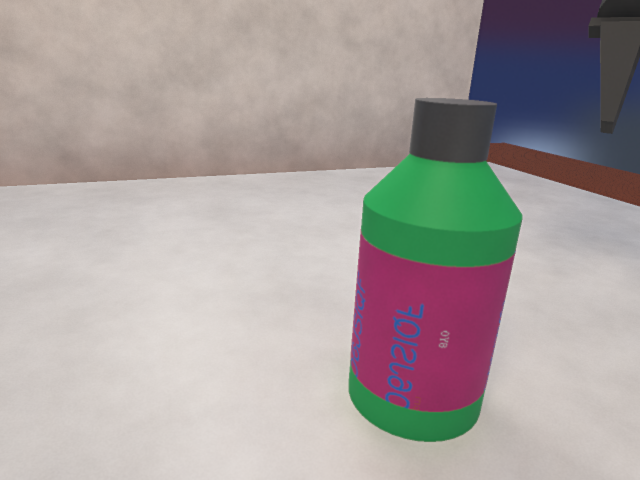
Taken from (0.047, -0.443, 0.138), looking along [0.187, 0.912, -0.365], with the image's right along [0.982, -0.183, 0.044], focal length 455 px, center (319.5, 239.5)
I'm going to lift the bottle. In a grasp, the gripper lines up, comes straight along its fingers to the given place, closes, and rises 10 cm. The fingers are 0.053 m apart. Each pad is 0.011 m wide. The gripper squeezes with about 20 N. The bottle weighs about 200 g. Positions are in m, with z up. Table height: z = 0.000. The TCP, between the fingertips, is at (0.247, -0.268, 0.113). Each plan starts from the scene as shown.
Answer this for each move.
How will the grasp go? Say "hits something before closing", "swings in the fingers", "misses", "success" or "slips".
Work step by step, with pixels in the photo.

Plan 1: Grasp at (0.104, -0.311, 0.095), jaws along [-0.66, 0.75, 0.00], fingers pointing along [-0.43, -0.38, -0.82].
Open fingertips: (344, 192) and (494, 228)
Their height above the table: 0.095 m
Way in: clear.
The fingers overlap it by 0.043 m from their tips.
Width at the pads: 0.027 m
Once gripped, the pads press on it head-on.
Weight: about 200 g
Center of mass: (427, 288)
The pads can hold that.
Answer: success

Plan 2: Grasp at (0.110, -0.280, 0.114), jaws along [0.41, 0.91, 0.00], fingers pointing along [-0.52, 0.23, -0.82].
Open fingertips: (398, 146) and (407, 126)
Their height above the table: 0.114 m
Way in: clear.
The fingers overlap it by 0.020 m from their tips.
Width at the pads: 0.027 m
Once gripped, the pads press on it head-on.
Weight: about 200 g
Center of mass: (427, 288)
The pads can hold that.
Answer: success
